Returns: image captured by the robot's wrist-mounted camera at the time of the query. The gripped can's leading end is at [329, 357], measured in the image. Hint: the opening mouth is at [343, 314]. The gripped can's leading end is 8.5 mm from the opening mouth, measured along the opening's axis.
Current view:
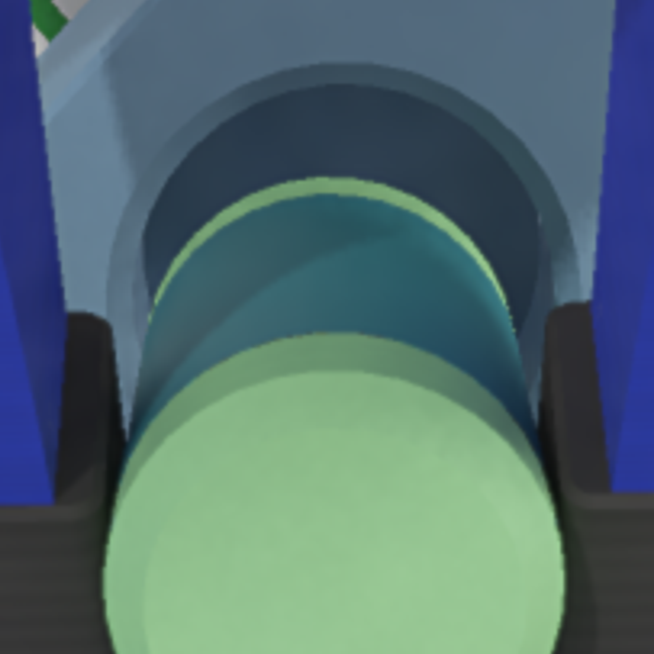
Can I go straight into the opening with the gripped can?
Yes. It's lined up and straight, so slide it straight in.

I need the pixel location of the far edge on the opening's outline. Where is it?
[348, 515]

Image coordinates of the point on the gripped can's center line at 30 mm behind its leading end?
[333, 559]

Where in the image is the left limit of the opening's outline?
[131, 321]

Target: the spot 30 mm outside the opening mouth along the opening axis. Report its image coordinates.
[349, 496]

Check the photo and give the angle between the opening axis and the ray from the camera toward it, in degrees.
18.2°

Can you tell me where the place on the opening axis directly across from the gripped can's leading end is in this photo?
[345, 359]

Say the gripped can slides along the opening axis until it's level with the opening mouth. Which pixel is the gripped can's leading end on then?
[328, 312]

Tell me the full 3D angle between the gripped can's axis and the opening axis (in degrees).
0.0°
